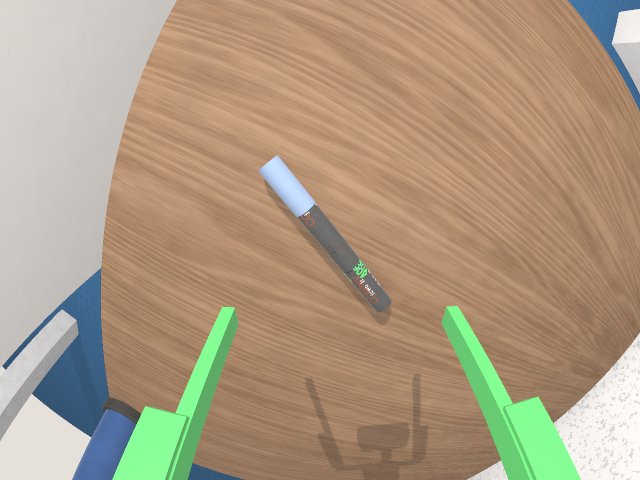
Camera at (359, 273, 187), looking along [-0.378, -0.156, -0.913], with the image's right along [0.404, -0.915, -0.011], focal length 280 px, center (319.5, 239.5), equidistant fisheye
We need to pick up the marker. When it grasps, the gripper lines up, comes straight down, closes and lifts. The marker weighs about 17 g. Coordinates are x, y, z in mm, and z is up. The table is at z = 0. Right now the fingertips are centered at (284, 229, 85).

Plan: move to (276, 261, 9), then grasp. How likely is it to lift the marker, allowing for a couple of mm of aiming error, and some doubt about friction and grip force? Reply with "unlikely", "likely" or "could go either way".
could go either way

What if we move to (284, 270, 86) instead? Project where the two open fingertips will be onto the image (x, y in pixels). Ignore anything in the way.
(162, 284) and (375, 291)

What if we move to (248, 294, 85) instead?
(124, 313) and (295, 329)

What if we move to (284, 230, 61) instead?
(247, 287) and (428, 287)

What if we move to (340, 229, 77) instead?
(277, 208) and (498, 214)

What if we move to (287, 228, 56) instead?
(253, 279) and (430, 279)

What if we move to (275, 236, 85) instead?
(221, 322) and (423, 324)

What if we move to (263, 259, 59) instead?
(194, 293) and (366, 298)
